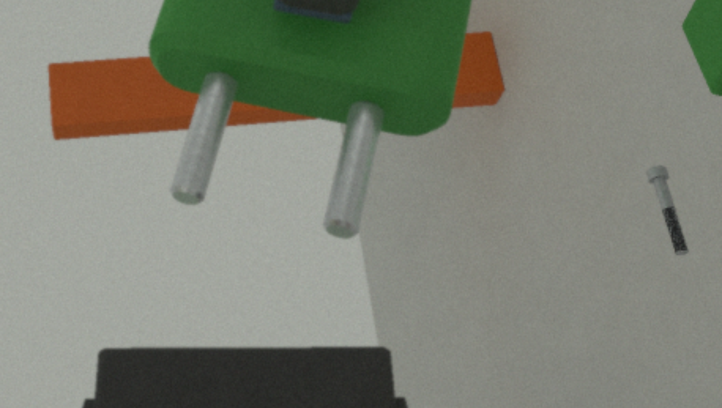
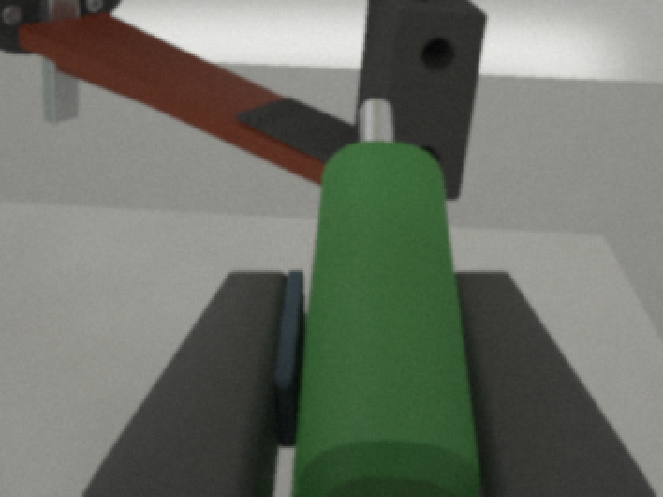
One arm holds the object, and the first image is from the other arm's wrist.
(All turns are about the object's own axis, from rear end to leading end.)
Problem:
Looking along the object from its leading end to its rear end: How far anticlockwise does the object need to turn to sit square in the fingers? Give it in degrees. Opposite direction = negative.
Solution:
-6.9
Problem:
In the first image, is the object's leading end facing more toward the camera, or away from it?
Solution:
toward
